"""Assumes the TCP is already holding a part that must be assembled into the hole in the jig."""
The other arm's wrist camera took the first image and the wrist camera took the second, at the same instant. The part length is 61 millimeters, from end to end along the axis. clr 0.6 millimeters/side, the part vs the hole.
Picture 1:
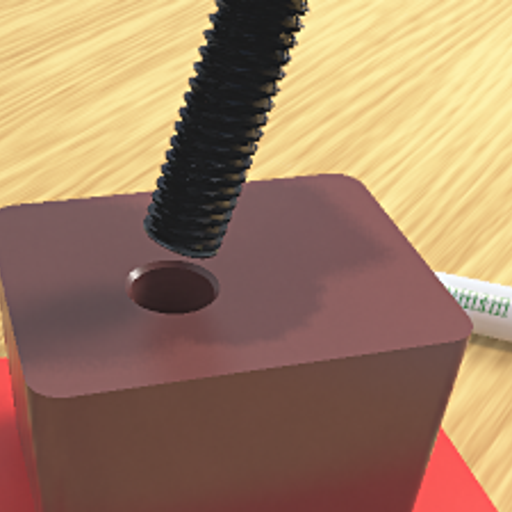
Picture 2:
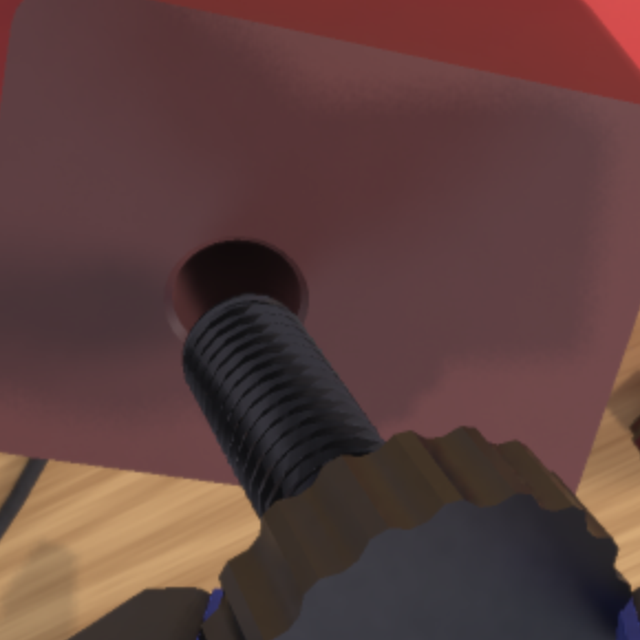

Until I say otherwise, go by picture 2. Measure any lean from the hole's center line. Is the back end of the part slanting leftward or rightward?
It slants rightward.
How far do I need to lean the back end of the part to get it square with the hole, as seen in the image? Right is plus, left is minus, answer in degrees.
-19°
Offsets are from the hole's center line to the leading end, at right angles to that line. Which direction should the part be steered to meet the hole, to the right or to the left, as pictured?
It should be steered to the left.
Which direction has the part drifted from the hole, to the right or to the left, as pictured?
It has drifted to the right.
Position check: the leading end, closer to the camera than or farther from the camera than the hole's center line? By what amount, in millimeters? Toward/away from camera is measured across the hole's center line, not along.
farther, 0.9 mm
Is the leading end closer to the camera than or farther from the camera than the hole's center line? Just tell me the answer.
farther
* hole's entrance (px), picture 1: [172, 286]
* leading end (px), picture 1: [180, 239]
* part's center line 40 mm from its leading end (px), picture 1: [258, 14]
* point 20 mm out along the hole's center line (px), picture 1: [174, 191]
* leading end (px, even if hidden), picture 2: [241, 347]
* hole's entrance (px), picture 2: [236, 300]
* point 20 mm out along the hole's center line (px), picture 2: [229, 380]
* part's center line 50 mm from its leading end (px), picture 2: [397, 602]
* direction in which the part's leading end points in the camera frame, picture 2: [-0.44, -0.37, 0.82]
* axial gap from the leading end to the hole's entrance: 10.6 mm
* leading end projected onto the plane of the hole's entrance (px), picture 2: [244, 307]
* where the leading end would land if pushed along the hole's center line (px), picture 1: [178, 287]
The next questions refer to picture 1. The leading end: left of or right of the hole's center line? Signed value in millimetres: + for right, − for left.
1.3
